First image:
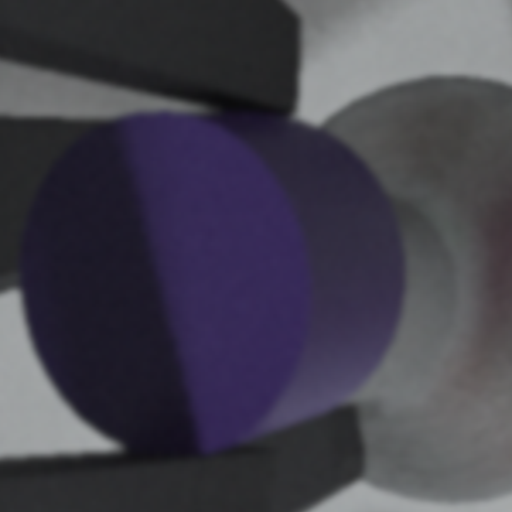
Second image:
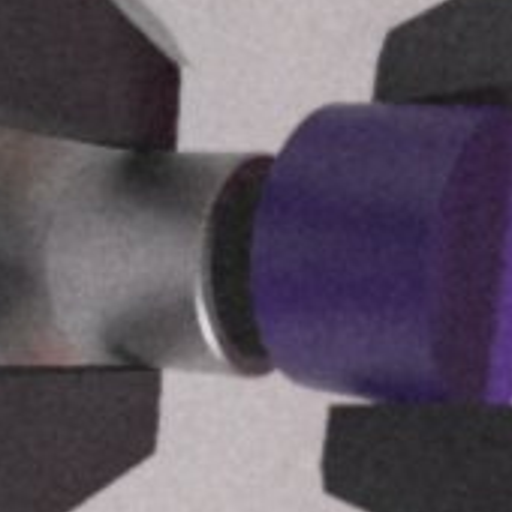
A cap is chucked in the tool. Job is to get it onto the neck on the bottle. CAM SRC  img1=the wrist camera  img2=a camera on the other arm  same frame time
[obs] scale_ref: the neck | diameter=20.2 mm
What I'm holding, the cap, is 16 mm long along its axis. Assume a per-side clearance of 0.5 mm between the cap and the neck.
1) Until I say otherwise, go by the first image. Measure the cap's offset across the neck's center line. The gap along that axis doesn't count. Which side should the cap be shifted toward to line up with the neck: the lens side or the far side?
the far side
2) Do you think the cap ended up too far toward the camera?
Yes
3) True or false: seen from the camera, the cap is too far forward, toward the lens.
True
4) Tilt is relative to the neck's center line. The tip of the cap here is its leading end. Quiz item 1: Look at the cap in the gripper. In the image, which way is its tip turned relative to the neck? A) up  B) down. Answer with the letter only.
A
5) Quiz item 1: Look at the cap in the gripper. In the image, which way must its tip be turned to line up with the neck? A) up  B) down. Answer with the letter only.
B
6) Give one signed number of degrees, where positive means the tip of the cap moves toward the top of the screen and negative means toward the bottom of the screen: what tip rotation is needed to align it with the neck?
-4
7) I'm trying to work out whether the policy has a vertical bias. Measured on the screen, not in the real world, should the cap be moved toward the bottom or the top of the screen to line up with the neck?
Bottom
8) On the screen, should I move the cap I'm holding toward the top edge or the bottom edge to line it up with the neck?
bottom
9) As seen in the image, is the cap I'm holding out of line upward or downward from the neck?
upward
